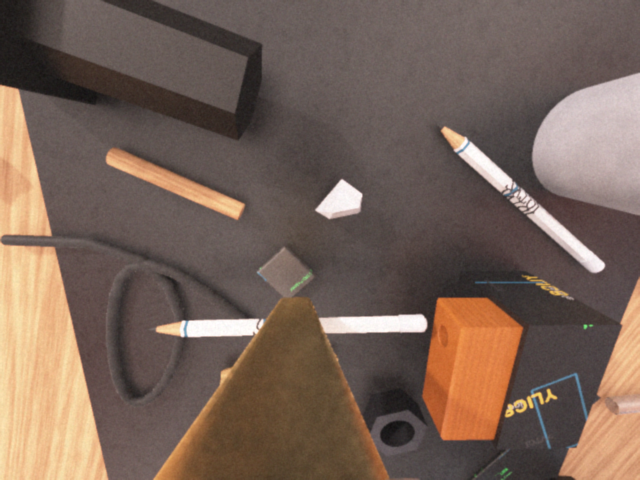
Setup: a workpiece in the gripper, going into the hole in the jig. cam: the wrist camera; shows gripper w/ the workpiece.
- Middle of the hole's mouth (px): [442, 335]
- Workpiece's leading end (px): [424, 323]
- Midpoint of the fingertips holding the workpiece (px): [296, 319]
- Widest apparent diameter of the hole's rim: 22 px
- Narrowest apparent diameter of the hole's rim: 9 px
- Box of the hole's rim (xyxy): [438, 324, 447, 346]
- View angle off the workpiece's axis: 70°
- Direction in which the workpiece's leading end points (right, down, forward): [1.00, -0.01, 0.03]
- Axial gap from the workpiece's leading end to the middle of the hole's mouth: 7.5 mm
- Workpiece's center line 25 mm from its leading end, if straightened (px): [369, 323]
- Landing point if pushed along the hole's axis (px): [440, 323]
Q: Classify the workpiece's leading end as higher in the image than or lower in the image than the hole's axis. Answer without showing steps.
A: Higher
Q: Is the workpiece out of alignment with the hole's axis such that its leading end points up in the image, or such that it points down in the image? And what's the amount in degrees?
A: 1° up
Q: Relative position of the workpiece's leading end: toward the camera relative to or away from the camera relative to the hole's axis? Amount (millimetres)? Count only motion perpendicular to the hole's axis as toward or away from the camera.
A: 0.4 mm away
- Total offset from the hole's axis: 5.5 mm
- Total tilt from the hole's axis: 1°
